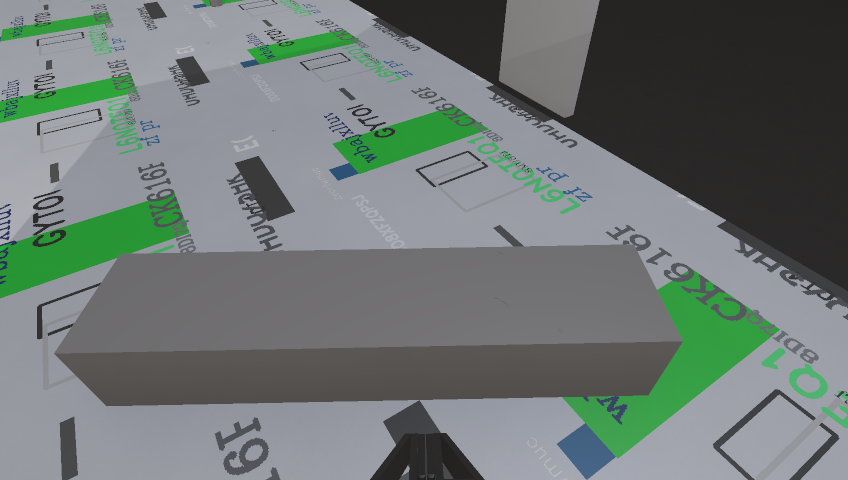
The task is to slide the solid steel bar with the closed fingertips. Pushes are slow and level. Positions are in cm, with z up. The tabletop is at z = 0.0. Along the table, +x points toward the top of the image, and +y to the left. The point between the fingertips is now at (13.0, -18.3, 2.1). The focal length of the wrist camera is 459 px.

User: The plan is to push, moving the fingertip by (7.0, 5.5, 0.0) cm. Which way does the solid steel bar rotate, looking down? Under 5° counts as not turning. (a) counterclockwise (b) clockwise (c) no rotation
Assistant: b
